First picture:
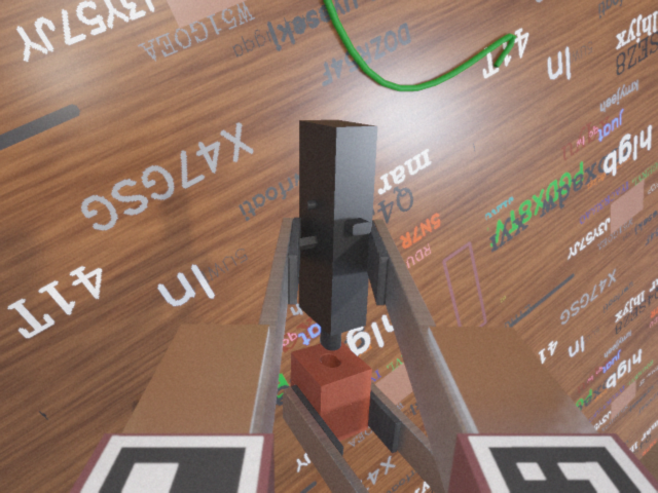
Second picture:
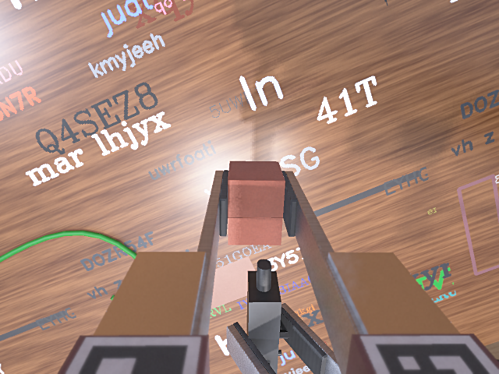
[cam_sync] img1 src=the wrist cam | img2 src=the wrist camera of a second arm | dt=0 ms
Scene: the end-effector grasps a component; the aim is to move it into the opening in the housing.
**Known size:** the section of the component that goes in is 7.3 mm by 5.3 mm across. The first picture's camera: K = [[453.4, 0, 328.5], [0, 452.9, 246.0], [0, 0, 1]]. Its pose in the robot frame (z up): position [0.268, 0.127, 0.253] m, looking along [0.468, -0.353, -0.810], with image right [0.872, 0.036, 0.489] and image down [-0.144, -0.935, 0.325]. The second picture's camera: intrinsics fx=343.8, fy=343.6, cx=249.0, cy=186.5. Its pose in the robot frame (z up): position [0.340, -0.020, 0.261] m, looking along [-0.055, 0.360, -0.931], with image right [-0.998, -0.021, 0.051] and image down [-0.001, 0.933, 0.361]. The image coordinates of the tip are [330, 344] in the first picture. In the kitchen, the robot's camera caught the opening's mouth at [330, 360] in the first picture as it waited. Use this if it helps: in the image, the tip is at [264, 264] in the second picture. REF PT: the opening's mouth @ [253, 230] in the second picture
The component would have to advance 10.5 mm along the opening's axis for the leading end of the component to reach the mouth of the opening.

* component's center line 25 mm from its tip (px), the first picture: [332, 267]
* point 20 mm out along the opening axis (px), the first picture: [332, 304]
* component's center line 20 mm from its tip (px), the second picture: [262, 307]
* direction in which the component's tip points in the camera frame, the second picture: [0.02, -0.93, -0.37]
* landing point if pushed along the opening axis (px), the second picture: [265, 239]
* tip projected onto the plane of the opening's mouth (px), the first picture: [329, 374]
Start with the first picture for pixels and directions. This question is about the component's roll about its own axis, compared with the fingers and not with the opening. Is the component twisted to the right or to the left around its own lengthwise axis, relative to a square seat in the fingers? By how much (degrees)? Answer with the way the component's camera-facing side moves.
28.8° right
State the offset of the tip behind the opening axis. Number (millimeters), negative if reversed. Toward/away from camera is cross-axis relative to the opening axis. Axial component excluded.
-7.4
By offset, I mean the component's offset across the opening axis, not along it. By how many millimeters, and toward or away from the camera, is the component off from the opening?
7.4 mm toward the camera.
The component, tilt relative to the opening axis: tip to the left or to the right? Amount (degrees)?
0.3° right
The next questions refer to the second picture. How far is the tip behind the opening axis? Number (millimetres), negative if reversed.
-5.9
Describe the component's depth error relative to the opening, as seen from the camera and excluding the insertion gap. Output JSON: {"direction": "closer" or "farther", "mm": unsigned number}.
{"direction": "closer", "mm": 5.9}
